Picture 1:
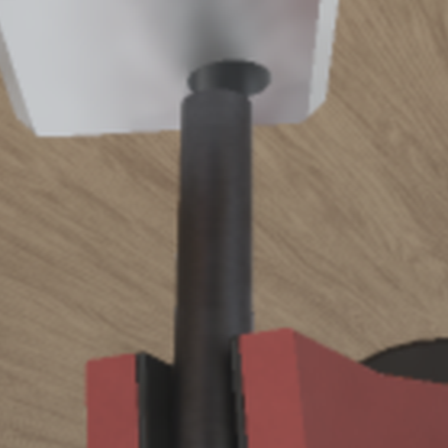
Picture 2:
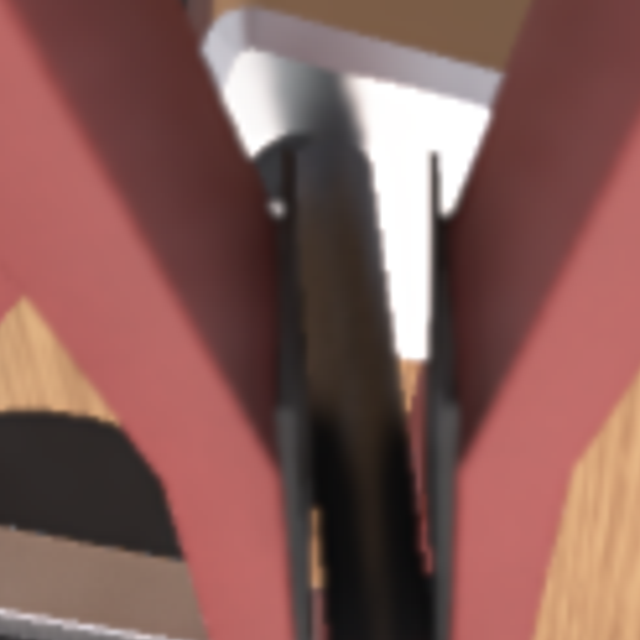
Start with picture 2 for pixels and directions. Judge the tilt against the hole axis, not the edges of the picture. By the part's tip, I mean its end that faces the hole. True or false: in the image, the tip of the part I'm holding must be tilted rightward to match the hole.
True

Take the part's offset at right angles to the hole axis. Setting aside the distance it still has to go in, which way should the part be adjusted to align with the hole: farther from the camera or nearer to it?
Farther

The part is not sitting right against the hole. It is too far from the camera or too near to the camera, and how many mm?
Too near to the camera, by 1.4 mm.

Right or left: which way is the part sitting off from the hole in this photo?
right
